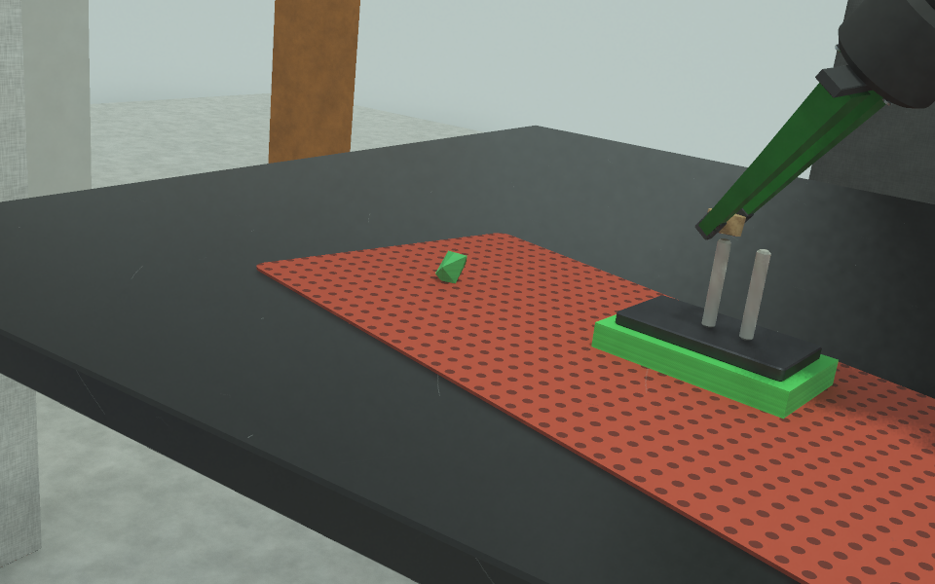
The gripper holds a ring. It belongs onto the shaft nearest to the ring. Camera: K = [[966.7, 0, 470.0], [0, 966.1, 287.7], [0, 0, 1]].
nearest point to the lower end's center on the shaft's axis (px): [726, 232]
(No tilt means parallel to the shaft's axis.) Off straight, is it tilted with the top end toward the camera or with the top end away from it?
Top away
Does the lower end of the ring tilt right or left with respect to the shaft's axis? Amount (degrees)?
4.3° left
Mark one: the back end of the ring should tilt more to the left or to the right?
left
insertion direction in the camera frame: [-0.11, 0.94, 0.31]
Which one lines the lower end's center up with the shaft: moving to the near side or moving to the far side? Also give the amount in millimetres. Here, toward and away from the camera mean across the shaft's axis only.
Can't tell exactly from this view: somewhere between 10 mm to the near side and 1 mm to the far side. A closer look or another angle would help.
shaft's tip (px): [725, 239]
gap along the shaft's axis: 4 mm
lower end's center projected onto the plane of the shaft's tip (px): [720, 238]
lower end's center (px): [721, 231]
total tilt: 8.8°
